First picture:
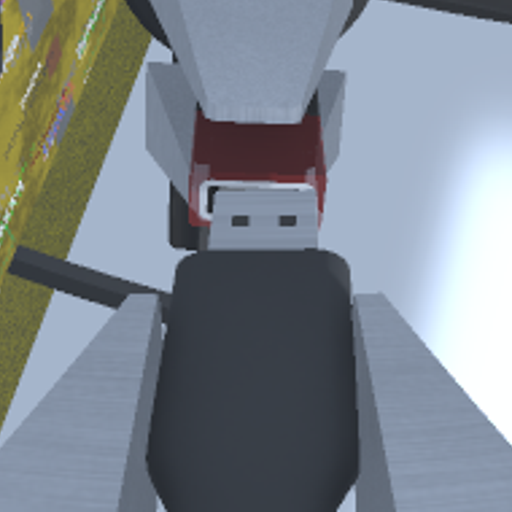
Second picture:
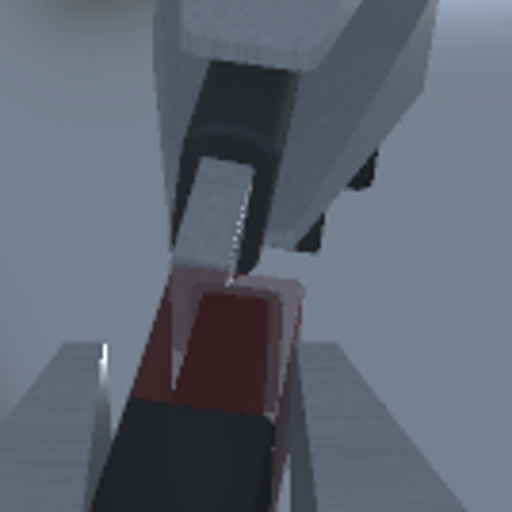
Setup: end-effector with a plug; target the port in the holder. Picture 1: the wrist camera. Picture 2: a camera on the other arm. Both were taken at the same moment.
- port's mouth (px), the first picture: (256,202)
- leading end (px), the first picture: (266,203)
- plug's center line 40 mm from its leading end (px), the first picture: (250,492)
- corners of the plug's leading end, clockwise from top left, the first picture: (214,189), (316,187), (317,215), (218,217)
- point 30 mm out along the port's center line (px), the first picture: (256,391)
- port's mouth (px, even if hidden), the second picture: (234,351)
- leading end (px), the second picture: (192,309)
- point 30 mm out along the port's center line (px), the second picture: (290,121)
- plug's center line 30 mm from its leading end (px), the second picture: (254,85)
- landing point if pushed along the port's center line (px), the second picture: (179,352)
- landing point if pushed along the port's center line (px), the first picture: (266,177)
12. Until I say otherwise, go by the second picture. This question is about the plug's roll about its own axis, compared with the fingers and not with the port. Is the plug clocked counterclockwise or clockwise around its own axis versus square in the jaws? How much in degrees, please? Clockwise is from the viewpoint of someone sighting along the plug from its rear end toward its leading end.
counterclockwise, 3°
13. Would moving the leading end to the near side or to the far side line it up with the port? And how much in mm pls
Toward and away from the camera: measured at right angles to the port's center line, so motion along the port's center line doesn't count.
near side, 1.7 mm
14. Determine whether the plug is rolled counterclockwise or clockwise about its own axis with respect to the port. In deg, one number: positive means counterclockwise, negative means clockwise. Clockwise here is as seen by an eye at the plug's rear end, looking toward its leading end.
+7
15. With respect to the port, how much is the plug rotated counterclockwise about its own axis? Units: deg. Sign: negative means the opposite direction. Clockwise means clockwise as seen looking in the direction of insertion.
+7
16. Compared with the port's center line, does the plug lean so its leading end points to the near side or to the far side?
far side
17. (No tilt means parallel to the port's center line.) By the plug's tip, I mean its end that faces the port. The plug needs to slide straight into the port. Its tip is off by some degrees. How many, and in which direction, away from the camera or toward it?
3 degrees, away from the camera.
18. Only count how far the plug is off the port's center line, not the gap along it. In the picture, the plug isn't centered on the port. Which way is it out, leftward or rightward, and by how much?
Leftward, 4.0 mm
